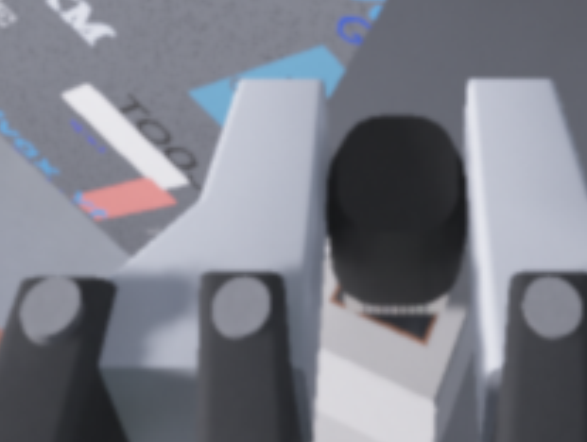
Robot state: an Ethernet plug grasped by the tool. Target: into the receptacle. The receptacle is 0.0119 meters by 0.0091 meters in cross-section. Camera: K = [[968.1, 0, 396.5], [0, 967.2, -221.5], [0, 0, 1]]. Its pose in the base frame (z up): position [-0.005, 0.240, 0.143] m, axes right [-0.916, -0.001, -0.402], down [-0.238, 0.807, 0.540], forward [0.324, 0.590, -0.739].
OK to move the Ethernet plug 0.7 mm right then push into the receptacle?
No. That move goes the wrong way. Tilt the Ethernet plug's back end 9 degrees away from the camera, pivoting on its tip. Turn it 24 degrees clockwise, as seen from its back end. Shift the Ethernet plug 0.7 mm left. Then guide it straight in.
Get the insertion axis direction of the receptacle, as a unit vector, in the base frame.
[0.00, 1.00, 0.00]
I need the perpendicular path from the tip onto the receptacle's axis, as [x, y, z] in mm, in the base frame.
[0.6, 0.0, 0.4]
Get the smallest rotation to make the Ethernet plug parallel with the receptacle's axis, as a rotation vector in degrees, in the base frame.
[8, 0, 4]
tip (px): (395, 283)
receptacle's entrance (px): (389, 293)
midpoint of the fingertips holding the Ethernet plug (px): (397, 127)
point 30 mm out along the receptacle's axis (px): (388, 150)
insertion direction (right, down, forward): [0.00, 0.81, 0.59]
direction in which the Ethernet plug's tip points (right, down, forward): [-0.01, 0.71, 0.71]
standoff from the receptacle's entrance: 2.1 mm
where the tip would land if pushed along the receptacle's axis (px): (395, 292)
